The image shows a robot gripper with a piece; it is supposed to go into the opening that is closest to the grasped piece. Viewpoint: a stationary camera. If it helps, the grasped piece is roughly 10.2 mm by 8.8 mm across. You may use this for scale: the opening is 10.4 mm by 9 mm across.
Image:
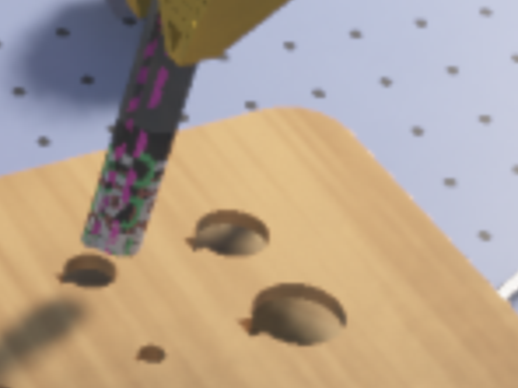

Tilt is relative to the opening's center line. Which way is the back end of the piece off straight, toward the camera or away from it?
Away from the camera, by 11°.
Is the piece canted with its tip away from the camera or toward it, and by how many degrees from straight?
Tip toward the camera, 11°
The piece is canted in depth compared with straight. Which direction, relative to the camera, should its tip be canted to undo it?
Away from the camera
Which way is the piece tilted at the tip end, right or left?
Left
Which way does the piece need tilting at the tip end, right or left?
Right
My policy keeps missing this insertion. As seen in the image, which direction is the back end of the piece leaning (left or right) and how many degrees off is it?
Right, 9 degrees
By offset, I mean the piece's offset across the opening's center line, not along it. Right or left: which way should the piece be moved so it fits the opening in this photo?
left
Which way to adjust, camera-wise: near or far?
Far.
